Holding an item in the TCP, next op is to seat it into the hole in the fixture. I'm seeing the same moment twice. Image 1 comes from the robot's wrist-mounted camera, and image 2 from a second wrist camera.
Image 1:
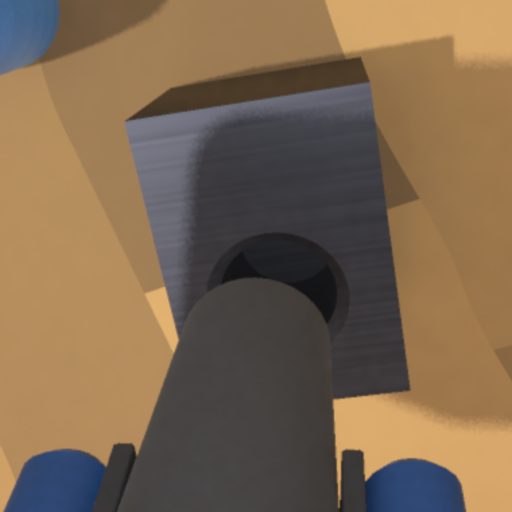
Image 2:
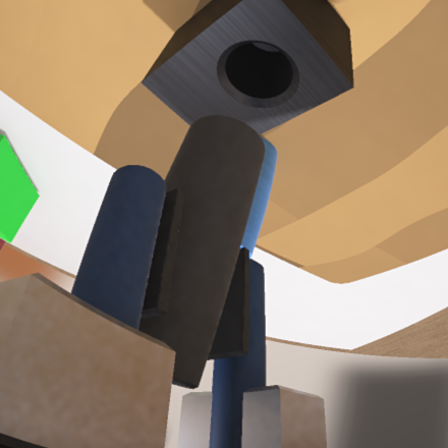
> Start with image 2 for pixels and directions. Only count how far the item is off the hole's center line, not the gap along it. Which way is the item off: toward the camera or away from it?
Away from the camera, 4.3 mm.
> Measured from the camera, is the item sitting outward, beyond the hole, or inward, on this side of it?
Outward
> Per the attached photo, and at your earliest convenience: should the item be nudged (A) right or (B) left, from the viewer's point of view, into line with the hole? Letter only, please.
A
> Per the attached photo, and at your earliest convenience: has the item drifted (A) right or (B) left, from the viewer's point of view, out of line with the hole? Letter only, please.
B
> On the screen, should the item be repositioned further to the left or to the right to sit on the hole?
It should be repositioned further to the right.
